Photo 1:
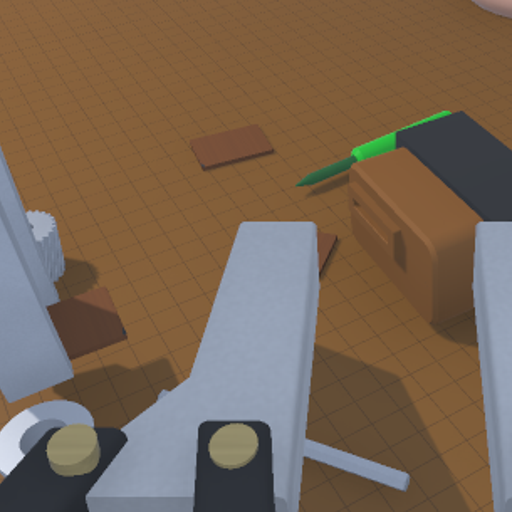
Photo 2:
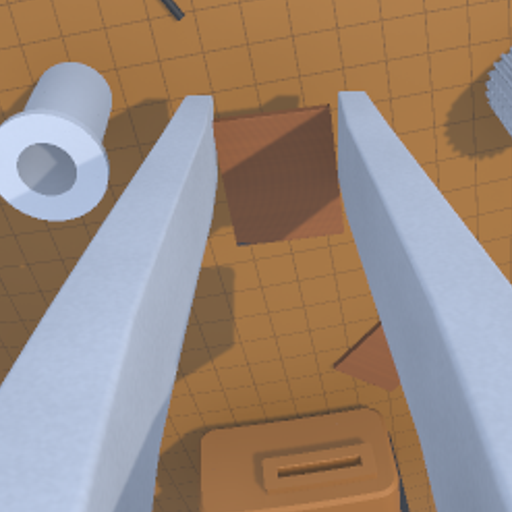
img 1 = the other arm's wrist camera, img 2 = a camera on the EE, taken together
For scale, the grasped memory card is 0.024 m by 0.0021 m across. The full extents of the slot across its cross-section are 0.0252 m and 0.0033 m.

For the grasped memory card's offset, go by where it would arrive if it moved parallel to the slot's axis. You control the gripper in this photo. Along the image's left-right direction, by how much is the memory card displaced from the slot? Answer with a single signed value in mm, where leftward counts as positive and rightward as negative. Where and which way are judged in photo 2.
-3.6 mm
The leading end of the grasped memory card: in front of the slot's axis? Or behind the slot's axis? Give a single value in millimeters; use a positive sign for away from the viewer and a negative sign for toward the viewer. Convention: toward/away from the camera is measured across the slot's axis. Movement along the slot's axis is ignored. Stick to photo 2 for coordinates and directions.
+2.3
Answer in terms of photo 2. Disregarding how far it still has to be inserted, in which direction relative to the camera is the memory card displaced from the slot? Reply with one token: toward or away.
away
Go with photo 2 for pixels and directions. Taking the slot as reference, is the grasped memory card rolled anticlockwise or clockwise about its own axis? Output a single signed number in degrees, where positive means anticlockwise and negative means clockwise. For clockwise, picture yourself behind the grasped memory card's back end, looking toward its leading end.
-3
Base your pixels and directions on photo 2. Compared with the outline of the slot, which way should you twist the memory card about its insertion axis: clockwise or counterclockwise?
Twist it counterclockwise.
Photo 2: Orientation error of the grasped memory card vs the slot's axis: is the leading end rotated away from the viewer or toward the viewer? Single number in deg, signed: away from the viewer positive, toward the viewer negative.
0
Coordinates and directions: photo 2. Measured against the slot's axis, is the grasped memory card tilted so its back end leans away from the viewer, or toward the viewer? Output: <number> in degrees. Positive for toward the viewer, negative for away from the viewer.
0
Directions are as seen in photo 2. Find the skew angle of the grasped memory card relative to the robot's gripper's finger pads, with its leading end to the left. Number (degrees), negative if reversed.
-6
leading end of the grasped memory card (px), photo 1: (116, 311)
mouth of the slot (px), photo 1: (370, 220)
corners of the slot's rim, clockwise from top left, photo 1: (353, 198), (387, 236), (387, 244), (353, 206)
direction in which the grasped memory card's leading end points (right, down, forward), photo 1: [0.87, -0.24, 0.44]
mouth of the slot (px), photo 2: (318, 466)
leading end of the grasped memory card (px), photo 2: (290, 237)
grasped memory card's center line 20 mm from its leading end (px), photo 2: (278, 163)
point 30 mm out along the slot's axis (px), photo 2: (307, 409)
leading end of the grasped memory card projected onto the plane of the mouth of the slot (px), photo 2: (329, 458)
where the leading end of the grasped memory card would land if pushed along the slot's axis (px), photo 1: (365, 220)
